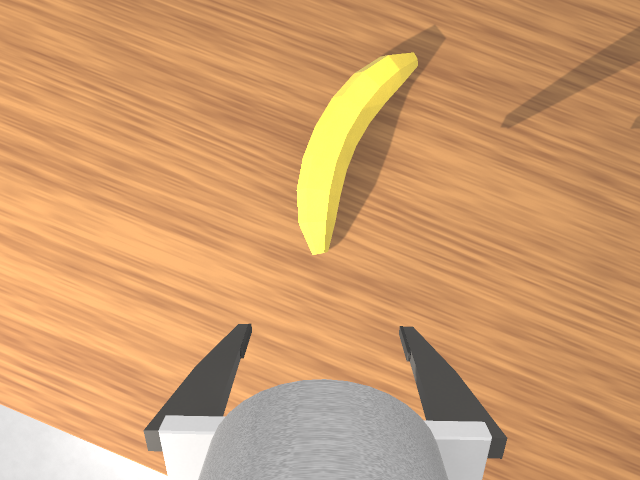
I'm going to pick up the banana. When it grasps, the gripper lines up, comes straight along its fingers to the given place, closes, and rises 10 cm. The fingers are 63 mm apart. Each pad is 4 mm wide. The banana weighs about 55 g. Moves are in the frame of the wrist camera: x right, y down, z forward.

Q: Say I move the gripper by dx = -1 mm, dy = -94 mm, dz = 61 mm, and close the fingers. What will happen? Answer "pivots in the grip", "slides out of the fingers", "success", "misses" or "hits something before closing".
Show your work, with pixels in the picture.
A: Open fingertips: [268, 143] and [375, 144]
Their height above the table: 27 mm
Way in: clear.
Between the pads: nothing. They close 1 mm short of it.
Answer: misses
